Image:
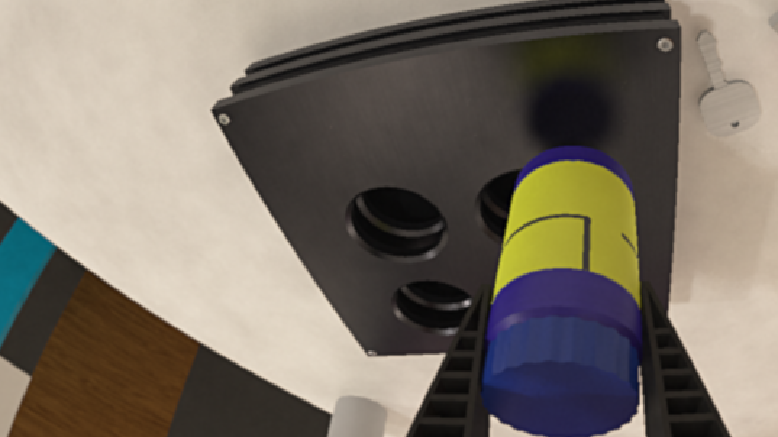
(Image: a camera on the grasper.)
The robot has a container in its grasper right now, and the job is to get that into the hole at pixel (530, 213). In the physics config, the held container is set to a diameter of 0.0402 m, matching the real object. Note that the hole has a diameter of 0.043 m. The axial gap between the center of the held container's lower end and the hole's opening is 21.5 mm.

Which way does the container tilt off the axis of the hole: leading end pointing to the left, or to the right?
right
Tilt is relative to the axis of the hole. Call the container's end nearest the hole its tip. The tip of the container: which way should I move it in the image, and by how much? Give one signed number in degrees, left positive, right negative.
3.8°
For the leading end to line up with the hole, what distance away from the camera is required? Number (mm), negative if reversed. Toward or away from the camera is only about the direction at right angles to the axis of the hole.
30.0
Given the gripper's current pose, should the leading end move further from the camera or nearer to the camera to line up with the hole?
further
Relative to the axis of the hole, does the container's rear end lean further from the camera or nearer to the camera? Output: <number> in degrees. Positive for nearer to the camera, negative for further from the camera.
2.8
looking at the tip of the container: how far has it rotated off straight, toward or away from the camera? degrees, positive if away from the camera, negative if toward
+2.8°
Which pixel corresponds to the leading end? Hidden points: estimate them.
(574, 192)
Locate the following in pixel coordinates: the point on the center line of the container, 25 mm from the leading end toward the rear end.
(571, 241)
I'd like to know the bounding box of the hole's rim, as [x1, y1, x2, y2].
[479, 172, 582, 248]
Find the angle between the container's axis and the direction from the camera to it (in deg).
37.4°
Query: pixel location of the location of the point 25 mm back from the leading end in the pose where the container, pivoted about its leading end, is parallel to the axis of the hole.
(576, 244)
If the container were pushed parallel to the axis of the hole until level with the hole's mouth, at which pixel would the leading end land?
(572, 155)
